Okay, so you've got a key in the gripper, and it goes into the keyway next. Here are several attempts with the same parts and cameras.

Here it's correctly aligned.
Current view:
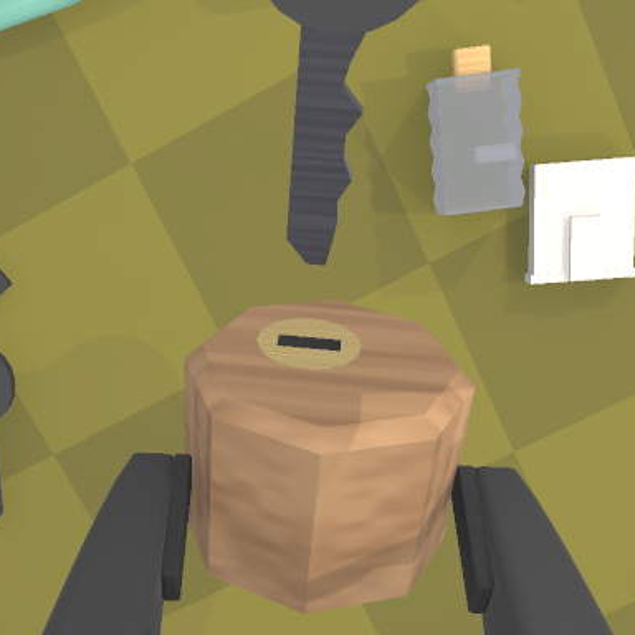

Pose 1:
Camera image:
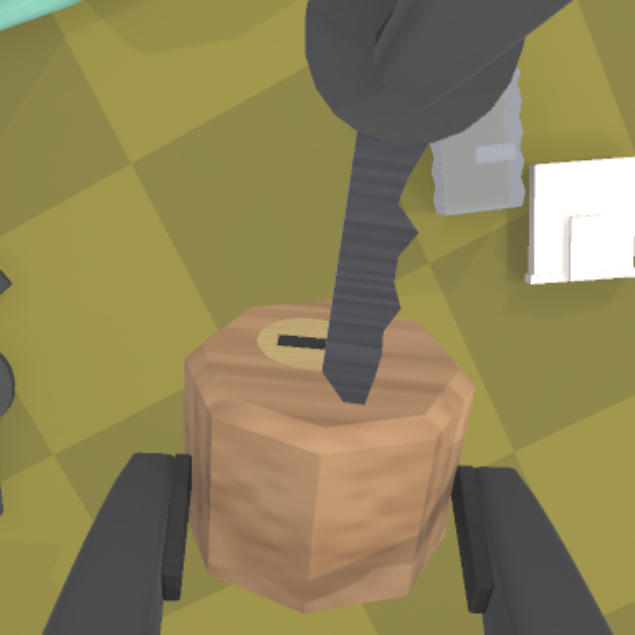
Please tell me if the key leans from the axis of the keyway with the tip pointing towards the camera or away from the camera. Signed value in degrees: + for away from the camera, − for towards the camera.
-16
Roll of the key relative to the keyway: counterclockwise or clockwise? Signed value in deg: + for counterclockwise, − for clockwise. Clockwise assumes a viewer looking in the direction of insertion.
0
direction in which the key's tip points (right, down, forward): [-0.12, 0.92, 0.37]
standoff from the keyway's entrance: 6 mm

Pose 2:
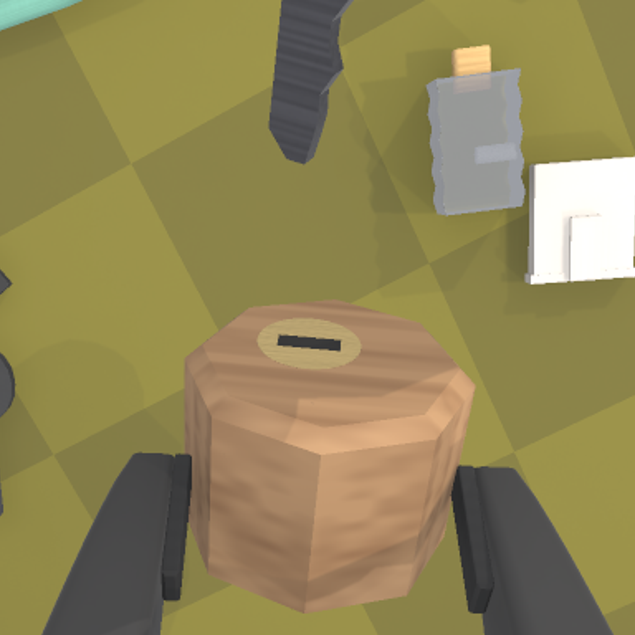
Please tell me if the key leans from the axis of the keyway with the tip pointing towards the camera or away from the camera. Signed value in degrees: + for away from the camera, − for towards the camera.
5
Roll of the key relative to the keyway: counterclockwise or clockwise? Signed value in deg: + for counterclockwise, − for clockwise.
-21
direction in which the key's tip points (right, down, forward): [-0.09, 0.73, 0.68]
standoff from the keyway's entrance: 24 mm
